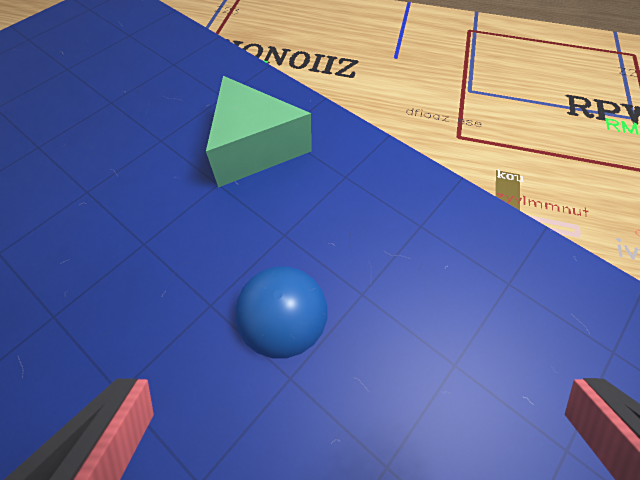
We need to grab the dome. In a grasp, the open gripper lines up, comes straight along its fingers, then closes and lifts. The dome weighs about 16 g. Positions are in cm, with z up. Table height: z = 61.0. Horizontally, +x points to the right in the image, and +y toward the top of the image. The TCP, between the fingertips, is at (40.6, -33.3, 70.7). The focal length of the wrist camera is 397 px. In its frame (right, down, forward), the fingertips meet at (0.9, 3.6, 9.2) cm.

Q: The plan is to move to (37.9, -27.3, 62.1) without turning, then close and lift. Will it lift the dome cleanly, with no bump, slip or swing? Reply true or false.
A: true
